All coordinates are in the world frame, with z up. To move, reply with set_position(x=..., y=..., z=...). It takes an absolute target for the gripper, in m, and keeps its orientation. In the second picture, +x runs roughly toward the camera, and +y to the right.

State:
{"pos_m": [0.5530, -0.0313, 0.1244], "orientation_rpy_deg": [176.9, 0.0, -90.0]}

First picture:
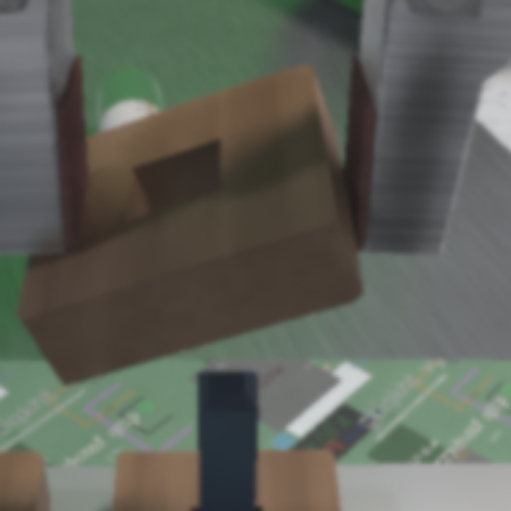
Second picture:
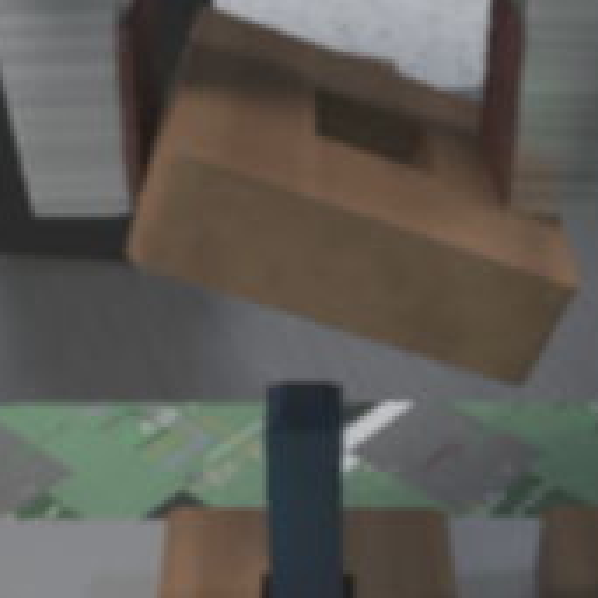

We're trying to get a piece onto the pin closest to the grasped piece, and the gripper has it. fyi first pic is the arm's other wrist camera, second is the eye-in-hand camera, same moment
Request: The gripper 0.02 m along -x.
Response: set_position(x=0.5330, y=-0.0313, z=0.1244)

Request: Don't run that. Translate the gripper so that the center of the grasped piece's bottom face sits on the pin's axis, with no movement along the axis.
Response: set_position(x=0.5516, y=-0.0338, z=0.1244)

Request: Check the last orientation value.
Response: [176.9, 0.0, -90.0]
